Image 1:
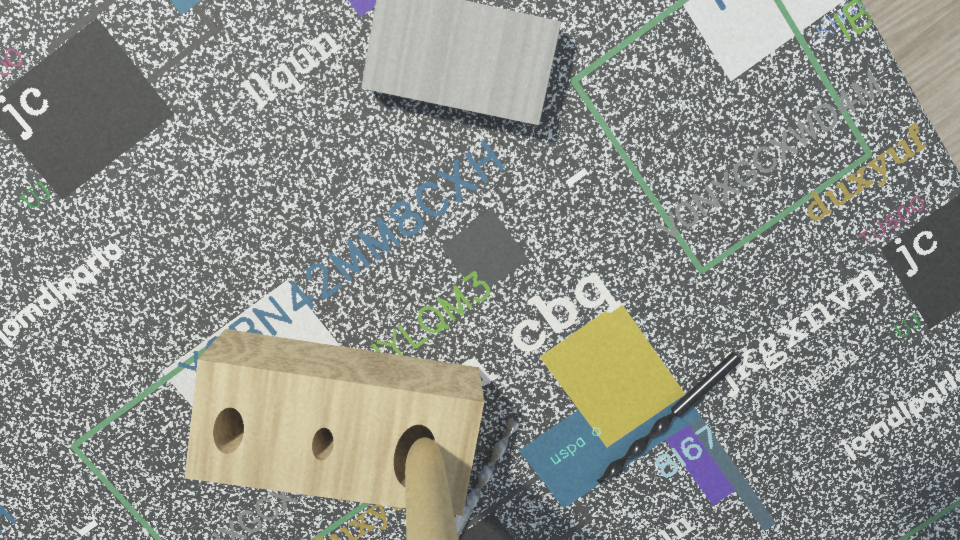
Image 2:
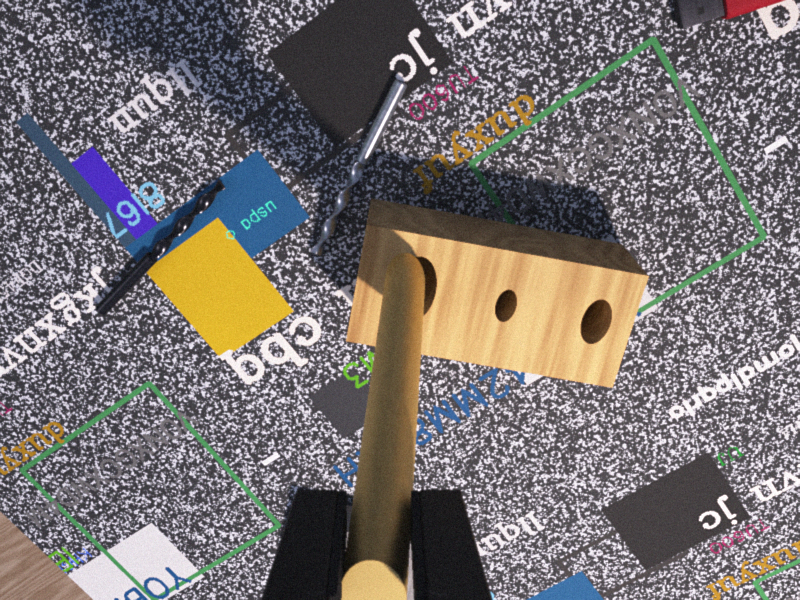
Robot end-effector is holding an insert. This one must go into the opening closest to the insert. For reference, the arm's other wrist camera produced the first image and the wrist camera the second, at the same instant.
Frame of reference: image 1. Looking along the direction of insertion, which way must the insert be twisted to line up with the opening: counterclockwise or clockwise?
clockwise
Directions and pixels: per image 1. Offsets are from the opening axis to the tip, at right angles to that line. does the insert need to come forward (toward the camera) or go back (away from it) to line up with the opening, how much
forward, 3 mm
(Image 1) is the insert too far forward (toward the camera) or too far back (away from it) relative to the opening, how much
too far back, 3 mm
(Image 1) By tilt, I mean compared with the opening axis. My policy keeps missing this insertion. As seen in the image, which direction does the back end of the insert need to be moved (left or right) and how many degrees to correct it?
Left, 2 degrees
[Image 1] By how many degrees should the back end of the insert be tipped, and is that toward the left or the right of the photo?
2°, toward the left.
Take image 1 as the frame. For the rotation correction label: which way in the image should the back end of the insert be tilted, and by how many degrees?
Left, 2°
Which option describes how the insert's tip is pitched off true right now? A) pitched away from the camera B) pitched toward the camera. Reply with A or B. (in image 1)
A
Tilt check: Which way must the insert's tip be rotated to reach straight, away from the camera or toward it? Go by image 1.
The tip must be rotated 10° toward the camera.
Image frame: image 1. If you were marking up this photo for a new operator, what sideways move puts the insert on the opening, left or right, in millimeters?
Left, 3 mm
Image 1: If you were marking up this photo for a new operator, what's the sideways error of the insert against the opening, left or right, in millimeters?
Right, 3 mm
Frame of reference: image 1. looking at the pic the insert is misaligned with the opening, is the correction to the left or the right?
to the left
